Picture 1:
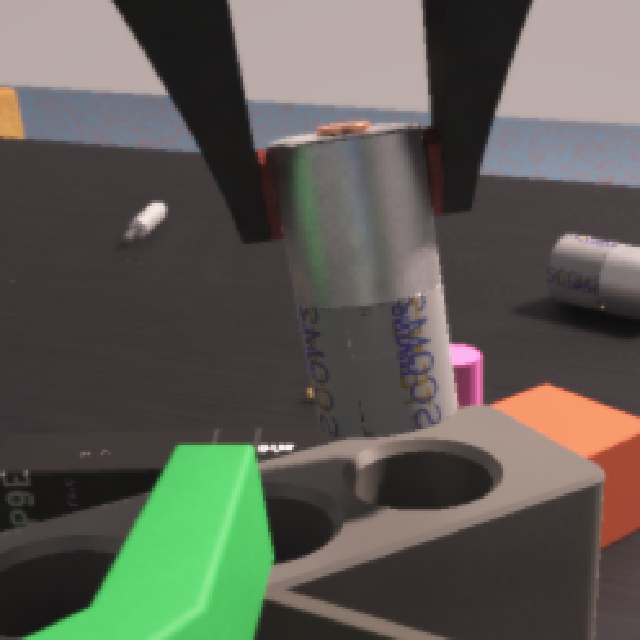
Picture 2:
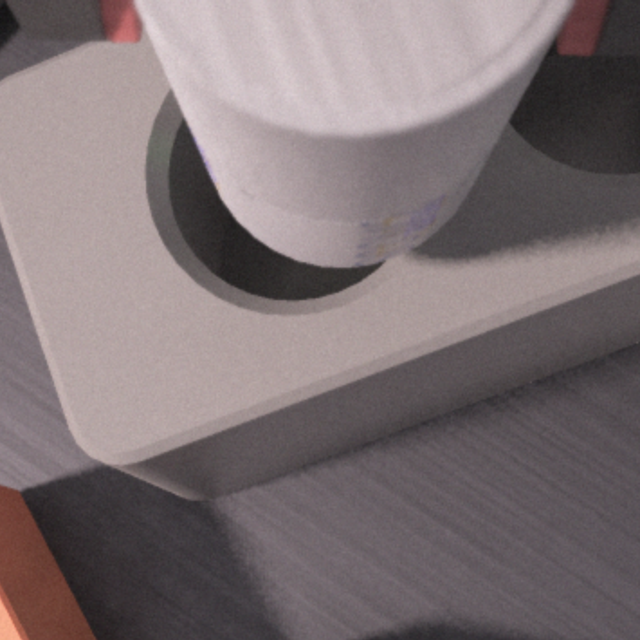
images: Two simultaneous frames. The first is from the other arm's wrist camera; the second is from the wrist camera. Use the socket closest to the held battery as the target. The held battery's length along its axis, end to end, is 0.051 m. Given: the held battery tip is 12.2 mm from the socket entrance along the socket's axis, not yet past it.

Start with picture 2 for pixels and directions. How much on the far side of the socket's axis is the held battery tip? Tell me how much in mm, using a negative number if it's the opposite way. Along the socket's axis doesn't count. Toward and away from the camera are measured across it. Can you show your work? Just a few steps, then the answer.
Picture 2: tip at [343, 123], socket at [293, 164]
Picture 1: tip at [388, 415], socket at [422, 472]
Let g be the gap along the axis, d the offset away from picture 2's camera, and s the offset to the right in picture 2
s ≈ 5.6 mm
In picture 2 it looks 1.8 mm out along the axis: 0.36 g + 0.93 d - 0.06 s = 1.8
In picture 1 it looks 10.7 mm out along the axis: 0.89 g - 0.4 d - 0.2 s = 10.7
Solving: g = 12.2 mm, d = -2.4 mm
=> -2.4
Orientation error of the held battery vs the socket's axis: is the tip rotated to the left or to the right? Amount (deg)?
Left, 3°
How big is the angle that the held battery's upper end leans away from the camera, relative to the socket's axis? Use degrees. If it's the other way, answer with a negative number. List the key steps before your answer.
If it were straight, the held battery would be seen about 22° from end-on
It's seen about 14° from end-on
Its upper end leans 22 - 14 = 8° nearer to the camera, so its tip points further from the camera
=> -8
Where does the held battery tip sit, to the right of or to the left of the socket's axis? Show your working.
Tip at [343, 123], socket at [293, 164]
Gap along the axis ≈ 12.2 mm
Pushed straight in, it lands at [353, 169]
Its miss has a component of 56.0 px to the right
Scale that way ≈ 9.96 px/mm
Offset = 56.0 / 9.96 = 5.6 mm
=> Right
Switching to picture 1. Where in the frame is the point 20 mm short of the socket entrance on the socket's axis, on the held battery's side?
[420, 374]
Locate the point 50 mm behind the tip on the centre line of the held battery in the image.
[343, 133]
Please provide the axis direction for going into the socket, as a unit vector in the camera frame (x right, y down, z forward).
[-0.01, 0.87, 0.50]
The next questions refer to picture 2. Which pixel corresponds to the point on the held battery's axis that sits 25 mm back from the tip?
[348, 34]
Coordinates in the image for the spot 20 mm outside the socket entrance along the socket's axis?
[266, 82]
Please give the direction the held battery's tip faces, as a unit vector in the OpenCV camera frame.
[0.05, -0.08, 1.00]
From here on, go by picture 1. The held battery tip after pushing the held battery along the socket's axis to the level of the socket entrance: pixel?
[390, 474]
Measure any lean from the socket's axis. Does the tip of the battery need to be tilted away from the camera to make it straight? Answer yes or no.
yes
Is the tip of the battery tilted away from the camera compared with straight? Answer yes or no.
no
